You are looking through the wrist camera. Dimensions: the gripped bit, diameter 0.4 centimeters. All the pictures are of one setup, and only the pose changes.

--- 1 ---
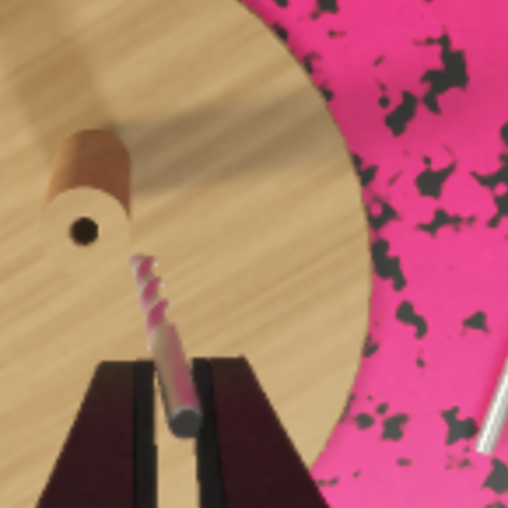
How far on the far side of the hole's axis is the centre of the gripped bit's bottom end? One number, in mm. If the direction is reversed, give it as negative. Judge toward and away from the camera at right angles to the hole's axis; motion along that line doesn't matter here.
0.9
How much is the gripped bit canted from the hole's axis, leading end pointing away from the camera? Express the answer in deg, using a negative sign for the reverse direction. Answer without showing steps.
0.5
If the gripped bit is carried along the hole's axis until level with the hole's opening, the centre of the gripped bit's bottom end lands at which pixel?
(143, 240)

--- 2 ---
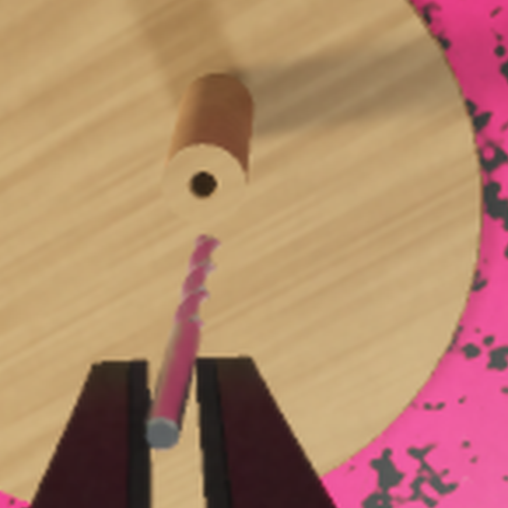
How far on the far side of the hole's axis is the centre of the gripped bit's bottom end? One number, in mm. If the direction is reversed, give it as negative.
-2.2
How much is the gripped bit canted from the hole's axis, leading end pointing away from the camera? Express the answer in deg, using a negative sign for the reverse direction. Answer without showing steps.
1.6
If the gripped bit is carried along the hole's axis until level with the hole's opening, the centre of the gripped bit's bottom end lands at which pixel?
(218, 174)

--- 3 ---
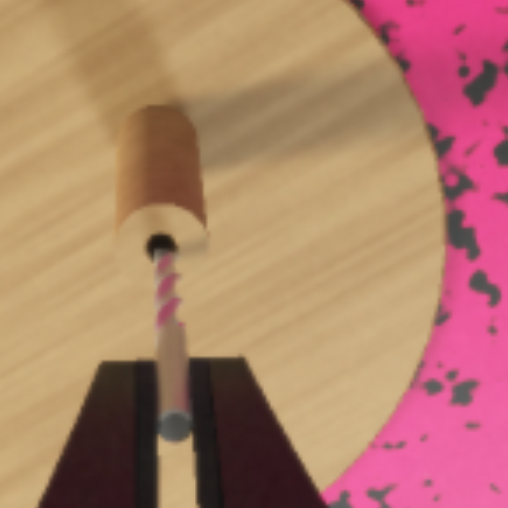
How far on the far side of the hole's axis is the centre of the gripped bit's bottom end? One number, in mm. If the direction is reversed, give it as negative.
1.1
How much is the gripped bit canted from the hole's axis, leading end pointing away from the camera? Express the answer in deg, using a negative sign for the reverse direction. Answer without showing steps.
7.6
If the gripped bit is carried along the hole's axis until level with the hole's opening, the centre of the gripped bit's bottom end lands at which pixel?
(167, 254)
